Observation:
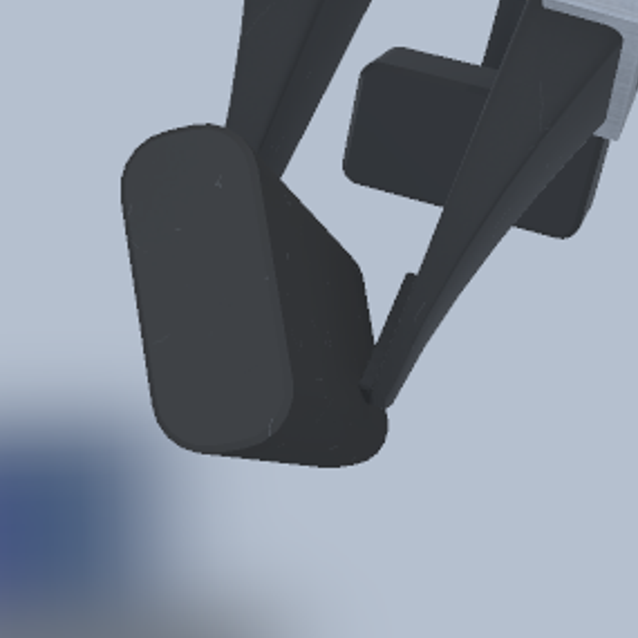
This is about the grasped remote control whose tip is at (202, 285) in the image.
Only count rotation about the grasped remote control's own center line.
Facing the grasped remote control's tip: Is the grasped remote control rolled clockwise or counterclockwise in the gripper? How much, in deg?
30 degrees counterclockwise

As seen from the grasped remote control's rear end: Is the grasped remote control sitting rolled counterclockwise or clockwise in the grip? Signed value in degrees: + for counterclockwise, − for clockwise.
-30

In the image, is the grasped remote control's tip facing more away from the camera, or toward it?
toward
